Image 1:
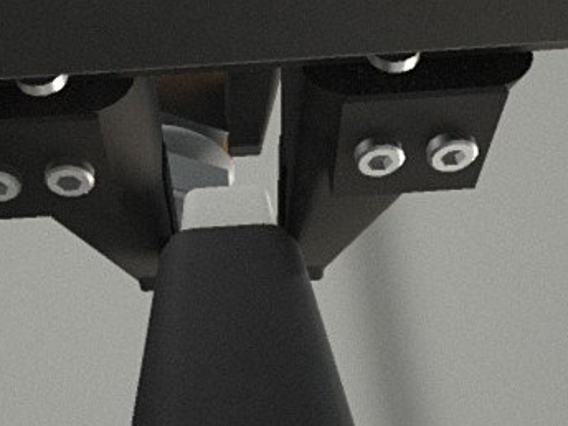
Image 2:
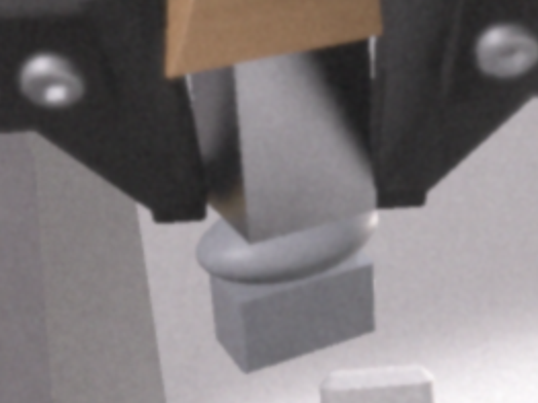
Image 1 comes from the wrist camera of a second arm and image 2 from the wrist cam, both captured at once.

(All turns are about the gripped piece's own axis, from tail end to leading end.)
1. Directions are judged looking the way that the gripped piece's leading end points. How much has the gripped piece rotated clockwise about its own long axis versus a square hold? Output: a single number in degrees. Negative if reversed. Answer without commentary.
-25

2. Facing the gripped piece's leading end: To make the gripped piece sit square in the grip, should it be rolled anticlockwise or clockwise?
anticlockwise

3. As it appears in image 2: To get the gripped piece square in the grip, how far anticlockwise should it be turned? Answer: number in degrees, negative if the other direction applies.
-25
